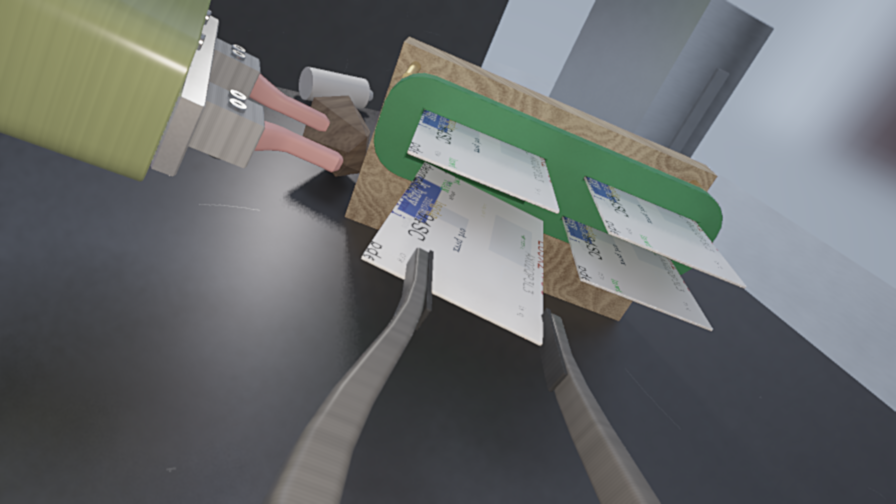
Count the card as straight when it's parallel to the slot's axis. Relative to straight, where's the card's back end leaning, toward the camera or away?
It's leaning toward the camera.

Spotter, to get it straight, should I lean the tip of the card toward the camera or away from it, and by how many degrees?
Toward the camera, 2°

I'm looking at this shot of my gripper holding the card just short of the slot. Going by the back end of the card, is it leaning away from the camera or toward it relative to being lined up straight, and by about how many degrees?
Toward the camera, 2°

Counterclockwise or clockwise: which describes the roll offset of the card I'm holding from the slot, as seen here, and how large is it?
Clockwise, 3°.

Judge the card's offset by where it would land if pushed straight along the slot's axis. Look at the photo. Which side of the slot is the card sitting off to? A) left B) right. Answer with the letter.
B

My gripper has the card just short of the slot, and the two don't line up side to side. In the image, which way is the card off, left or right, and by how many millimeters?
Right, 8 mm

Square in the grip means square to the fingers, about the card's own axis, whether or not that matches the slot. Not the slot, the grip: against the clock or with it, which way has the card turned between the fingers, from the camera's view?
against

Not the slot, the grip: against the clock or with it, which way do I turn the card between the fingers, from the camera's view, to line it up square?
with

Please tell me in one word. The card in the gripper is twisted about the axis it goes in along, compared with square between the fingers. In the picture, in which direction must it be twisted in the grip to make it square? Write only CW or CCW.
CW

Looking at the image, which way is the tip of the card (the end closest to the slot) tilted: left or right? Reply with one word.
right
